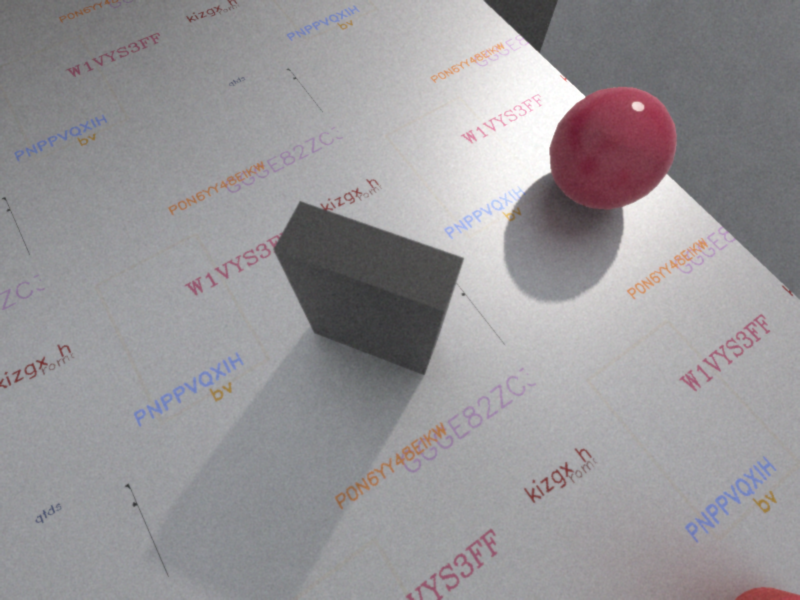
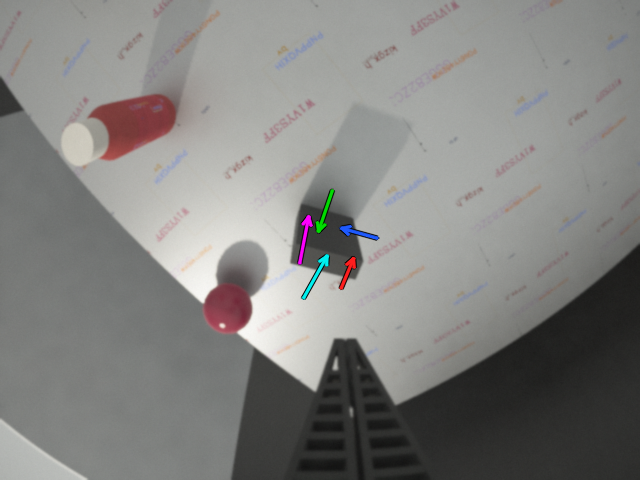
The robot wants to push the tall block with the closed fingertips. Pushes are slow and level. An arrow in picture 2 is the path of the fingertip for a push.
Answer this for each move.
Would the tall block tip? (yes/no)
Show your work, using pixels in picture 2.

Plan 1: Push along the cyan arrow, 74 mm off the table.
Center of mass: (325, 238)
Path: (303, 297) to (327, 256)
The push is 74 mm up, and the edge of the base is 10 mm past the center of mass.
Tipping takes table friction over about 0.1, and most tables have more.
Answer: yes
